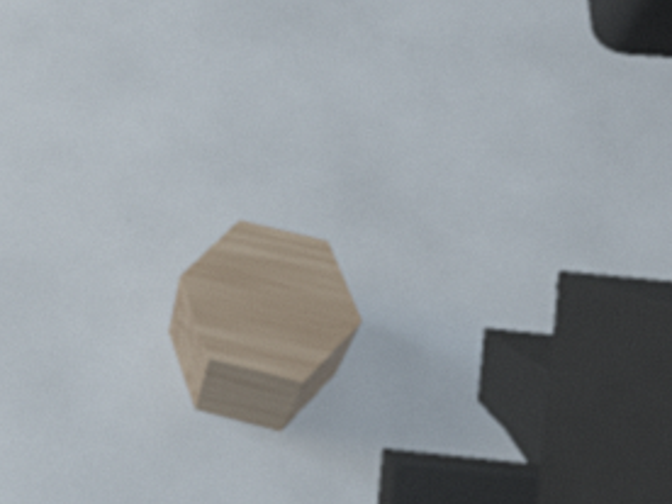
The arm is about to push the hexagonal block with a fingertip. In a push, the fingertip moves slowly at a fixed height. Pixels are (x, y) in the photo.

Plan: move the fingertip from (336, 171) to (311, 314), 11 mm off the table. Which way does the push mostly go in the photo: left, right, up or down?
down

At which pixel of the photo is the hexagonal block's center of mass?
(260, 326)

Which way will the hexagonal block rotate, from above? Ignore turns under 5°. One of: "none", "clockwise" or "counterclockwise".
clockwise
